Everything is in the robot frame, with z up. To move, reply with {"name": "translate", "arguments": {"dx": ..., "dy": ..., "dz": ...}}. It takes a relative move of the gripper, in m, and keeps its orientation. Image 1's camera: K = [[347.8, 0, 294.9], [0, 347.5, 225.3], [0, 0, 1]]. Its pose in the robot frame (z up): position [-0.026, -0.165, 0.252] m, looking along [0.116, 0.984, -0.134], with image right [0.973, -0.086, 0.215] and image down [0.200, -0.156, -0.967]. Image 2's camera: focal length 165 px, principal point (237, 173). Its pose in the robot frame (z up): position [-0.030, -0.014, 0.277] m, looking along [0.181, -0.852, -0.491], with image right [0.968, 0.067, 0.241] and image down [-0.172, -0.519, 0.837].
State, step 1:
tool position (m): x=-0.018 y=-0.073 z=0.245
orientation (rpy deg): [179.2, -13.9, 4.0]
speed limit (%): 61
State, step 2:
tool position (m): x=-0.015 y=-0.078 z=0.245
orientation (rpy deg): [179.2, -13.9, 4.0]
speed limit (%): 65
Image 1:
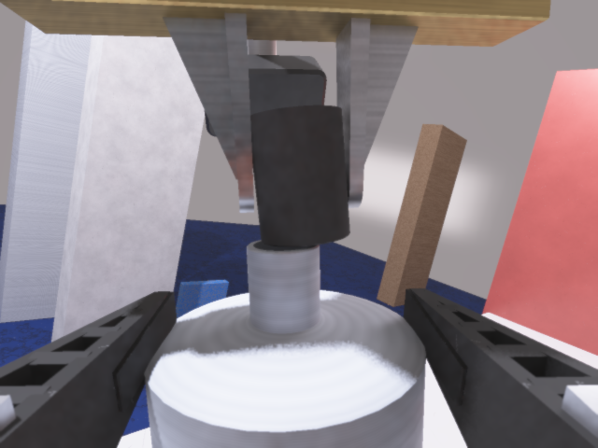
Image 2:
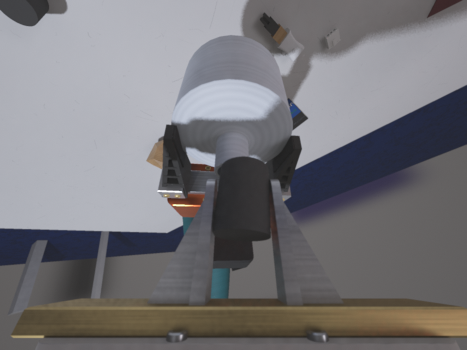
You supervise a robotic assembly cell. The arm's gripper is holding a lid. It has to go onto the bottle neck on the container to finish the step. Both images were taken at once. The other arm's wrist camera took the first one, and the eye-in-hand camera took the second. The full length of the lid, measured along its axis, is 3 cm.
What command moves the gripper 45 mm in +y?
{"name": "translate", "arguments": {"dx": 0.000, "dy": 0.045, "dz": 0.000}}
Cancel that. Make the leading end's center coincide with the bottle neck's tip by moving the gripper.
{"name": "translate", "arguments": {"dx": -0.005, "dy": -0.004, "dz": -0.002}}
